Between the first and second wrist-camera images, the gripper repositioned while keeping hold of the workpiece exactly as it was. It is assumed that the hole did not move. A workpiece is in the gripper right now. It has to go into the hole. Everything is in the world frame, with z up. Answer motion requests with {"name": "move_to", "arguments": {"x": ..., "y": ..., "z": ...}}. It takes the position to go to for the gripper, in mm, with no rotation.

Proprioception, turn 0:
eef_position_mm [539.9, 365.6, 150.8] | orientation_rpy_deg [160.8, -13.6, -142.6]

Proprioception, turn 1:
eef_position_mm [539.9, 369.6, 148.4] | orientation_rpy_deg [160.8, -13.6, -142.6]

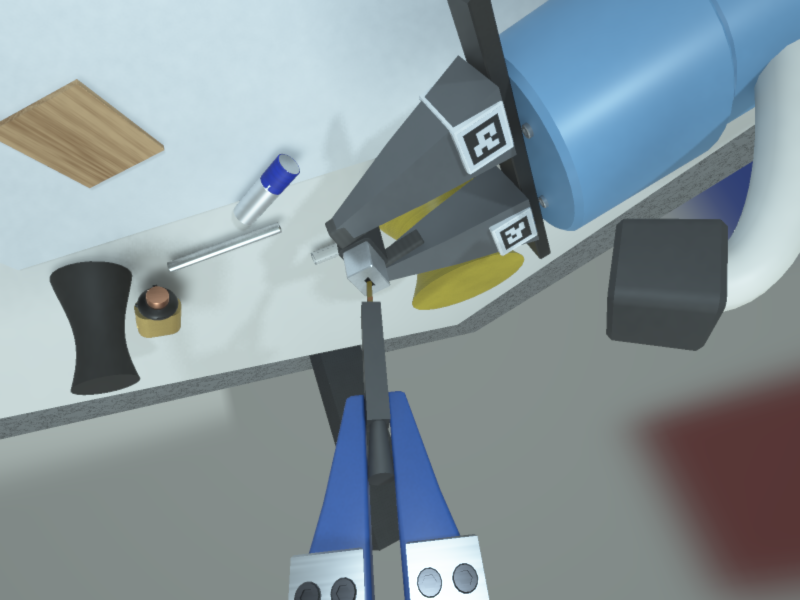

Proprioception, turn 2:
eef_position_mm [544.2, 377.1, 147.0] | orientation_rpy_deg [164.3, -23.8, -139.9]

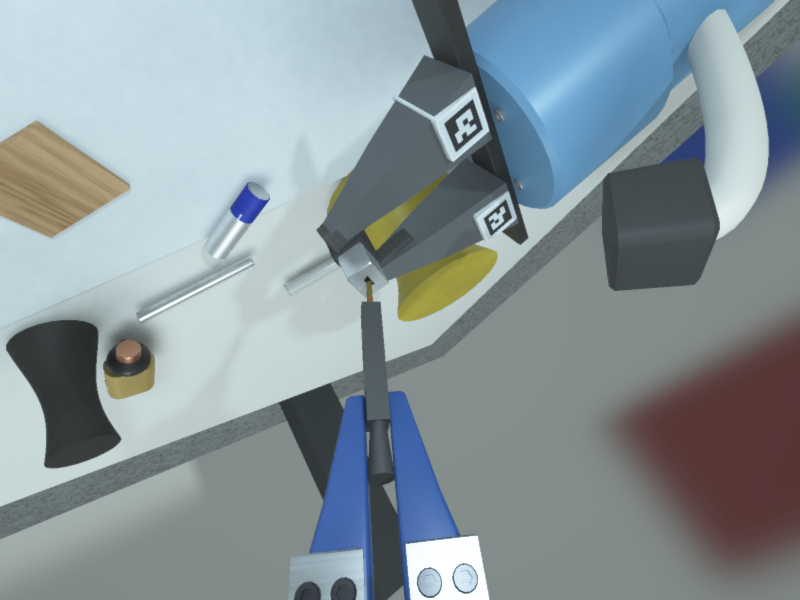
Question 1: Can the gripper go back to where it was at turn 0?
{"name": "move_to", "arguments": {"x": 539.9, "y": 365.6, "z": 150.8}}

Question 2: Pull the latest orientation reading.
[164.3, -23.8, -139.9]
